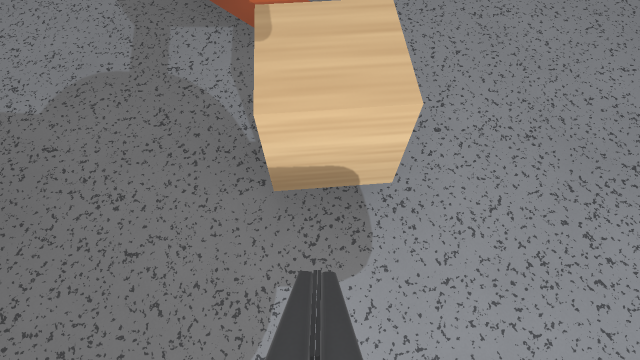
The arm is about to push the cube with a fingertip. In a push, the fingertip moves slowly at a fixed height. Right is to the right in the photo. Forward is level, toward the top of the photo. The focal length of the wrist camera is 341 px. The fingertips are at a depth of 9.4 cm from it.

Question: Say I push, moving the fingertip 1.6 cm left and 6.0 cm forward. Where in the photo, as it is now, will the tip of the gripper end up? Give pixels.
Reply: (274, 109)

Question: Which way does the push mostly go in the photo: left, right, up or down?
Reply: up

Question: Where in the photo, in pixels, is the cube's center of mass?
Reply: (329, 101)

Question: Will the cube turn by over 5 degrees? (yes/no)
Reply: yes

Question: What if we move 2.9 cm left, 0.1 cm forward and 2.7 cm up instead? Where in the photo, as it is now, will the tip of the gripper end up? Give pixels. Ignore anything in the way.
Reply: (174, 249)

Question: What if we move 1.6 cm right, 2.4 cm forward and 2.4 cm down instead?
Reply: (362, 228)

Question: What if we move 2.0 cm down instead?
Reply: (317, 294)

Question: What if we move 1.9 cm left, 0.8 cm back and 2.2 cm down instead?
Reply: (257, 322)

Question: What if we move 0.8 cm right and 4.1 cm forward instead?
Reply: (342, 155)

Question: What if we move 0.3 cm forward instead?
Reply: (317, 270)

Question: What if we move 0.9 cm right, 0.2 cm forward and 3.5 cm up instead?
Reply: (364, 230)
